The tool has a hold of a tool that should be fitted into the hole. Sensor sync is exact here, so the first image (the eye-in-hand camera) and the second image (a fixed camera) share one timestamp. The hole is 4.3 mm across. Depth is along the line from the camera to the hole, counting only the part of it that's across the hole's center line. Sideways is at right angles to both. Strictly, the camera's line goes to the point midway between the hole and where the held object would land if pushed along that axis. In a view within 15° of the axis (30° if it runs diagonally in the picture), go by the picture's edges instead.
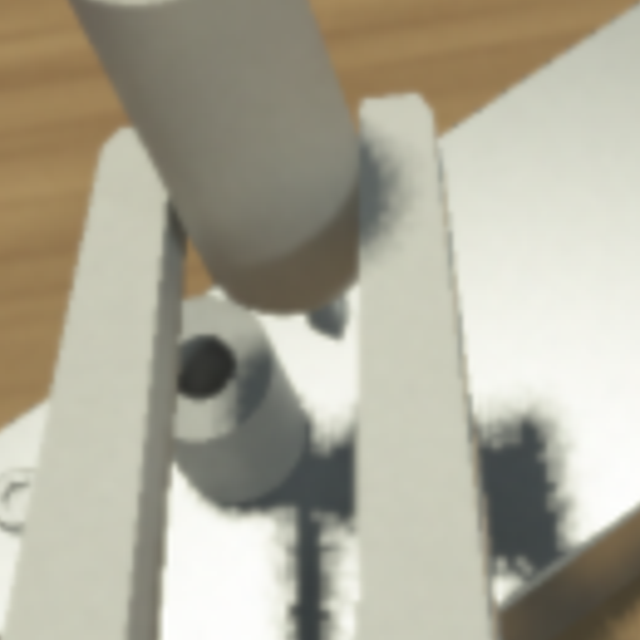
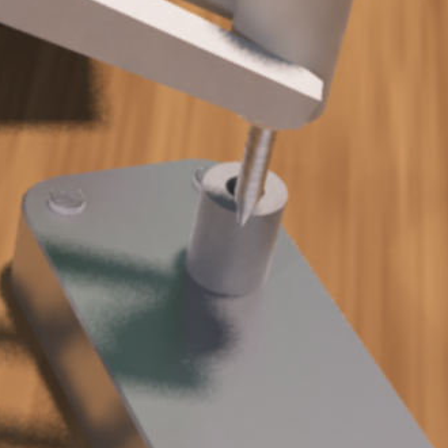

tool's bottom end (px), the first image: x=339, y=339
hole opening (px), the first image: x=202, y=367
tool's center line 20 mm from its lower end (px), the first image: x=281, y=203
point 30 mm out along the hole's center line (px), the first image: x=87, y=160
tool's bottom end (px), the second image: x=240, y=225
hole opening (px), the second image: x=245, y=188
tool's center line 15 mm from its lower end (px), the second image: x=268, y=111
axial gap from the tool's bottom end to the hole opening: 0.21 cm
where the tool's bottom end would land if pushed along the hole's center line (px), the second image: x=237, y=240
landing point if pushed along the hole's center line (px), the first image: x=345, y=352
